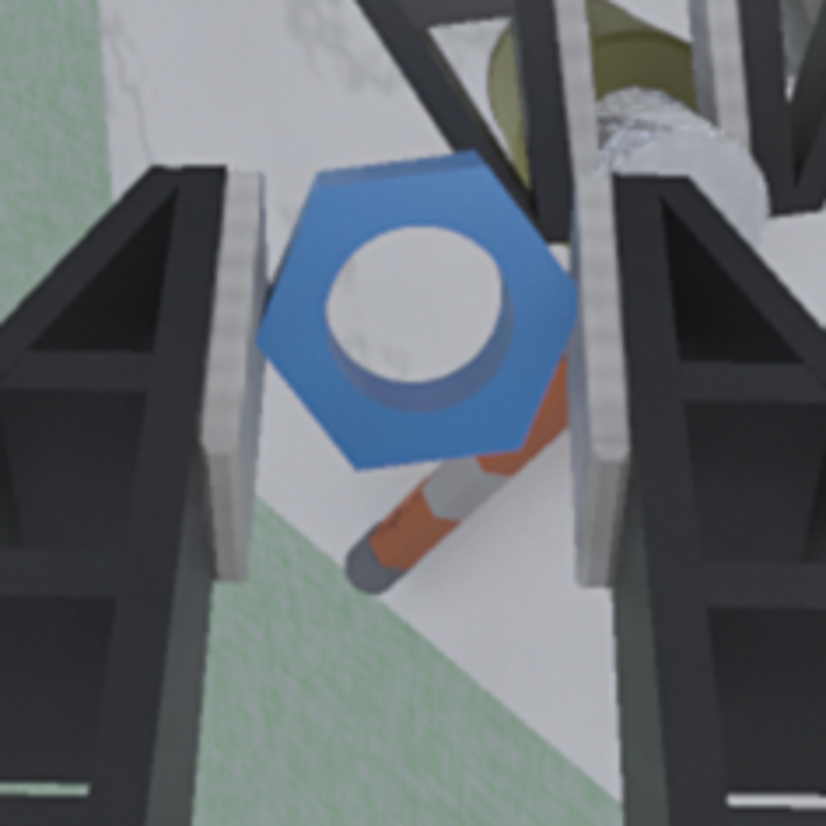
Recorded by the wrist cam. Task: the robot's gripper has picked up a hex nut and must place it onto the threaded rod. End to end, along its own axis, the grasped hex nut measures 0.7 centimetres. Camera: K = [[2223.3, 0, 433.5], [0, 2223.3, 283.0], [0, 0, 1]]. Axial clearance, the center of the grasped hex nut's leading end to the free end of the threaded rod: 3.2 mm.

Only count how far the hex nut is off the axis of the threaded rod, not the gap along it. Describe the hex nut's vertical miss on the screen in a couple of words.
Too far down

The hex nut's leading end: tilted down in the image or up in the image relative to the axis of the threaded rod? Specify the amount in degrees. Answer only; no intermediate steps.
0°

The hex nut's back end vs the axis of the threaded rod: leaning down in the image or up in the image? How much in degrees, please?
0°

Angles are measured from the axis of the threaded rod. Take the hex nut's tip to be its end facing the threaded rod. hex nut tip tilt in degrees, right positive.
-3

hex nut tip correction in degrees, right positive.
3

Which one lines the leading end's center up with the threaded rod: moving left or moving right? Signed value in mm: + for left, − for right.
-13

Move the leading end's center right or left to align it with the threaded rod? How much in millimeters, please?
right, 13 mm
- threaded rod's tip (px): (689, 211)
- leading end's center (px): (412, 294)
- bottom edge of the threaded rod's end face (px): (688, 289)
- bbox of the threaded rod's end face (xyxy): [610, 131, 769, 289]
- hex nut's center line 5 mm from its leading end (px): (418, 313)
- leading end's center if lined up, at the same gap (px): (697, 219)
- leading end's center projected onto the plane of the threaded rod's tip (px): (413, 283)
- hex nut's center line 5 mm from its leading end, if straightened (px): (412, 313)
